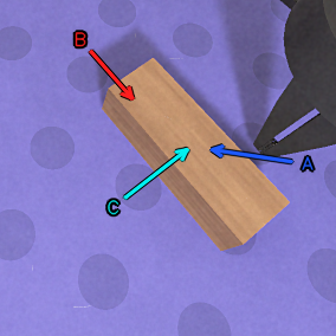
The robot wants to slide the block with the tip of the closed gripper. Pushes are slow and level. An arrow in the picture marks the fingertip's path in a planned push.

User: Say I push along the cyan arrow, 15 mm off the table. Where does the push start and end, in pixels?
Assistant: From (125, 197) to (186, 149)

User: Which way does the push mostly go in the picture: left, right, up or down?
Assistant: right

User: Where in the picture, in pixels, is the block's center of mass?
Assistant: (185, 150)

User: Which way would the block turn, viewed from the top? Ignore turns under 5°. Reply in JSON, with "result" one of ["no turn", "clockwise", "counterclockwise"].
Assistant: {"result": "no turn"}
